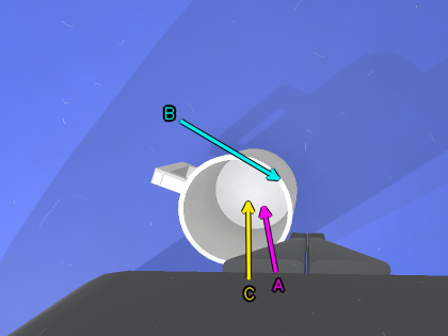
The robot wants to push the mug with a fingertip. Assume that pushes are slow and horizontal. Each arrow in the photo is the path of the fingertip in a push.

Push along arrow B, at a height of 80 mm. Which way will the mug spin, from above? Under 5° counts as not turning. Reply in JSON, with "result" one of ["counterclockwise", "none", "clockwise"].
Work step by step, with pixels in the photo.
The push goes from [181, 121] to [277, 178].
In the photo, it goes mostly right.
The center of mass is at [242, 195]. Projected to the push's height, it's at [229, 207].
The push's line passes above the center of mass.
Pushing right, above the center of mass, turns it clockwise.
Answer: {"result": "clockwise"}
